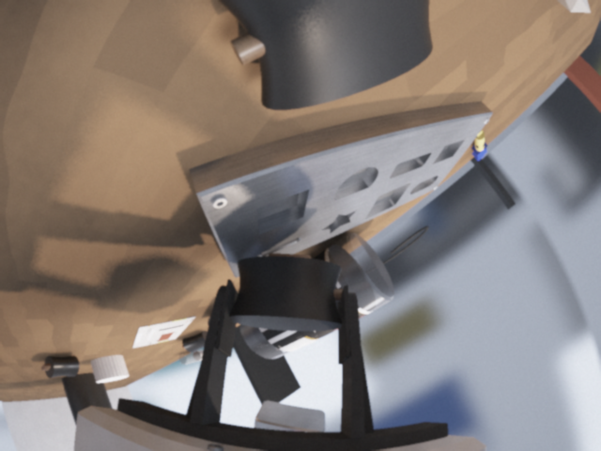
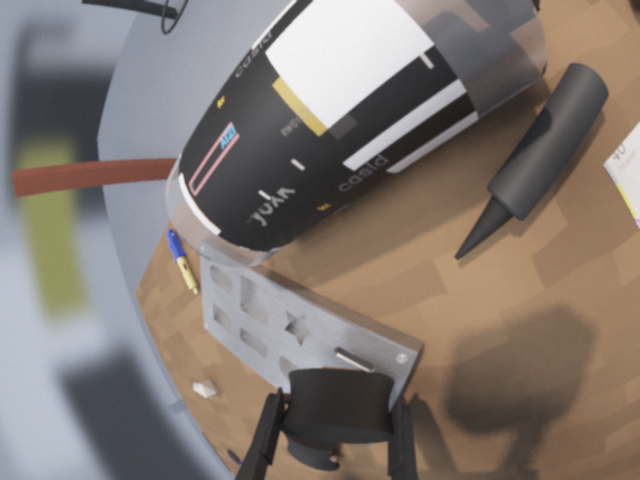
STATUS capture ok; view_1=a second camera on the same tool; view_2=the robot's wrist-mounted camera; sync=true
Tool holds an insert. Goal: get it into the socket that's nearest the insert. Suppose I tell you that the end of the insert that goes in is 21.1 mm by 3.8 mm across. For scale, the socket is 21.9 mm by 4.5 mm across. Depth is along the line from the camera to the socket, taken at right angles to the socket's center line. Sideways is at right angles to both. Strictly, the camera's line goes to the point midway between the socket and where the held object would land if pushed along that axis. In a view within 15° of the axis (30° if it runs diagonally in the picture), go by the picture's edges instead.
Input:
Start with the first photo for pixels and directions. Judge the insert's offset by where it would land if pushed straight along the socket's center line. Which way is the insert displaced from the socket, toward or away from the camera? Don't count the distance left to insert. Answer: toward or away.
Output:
toward
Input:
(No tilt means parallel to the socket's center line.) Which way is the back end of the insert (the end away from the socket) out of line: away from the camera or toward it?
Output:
Toward it
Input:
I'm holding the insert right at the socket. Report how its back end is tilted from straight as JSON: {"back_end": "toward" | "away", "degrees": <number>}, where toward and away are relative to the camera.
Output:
{"back_end": "toward", "degrees": 18}
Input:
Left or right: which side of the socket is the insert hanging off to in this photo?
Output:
right
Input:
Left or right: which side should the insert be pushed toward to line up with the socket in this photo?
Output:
left
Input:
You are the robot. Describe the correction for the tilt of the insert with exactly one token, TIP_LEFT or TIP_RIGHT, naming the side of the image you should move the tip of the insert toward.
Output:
TIP_LEFT
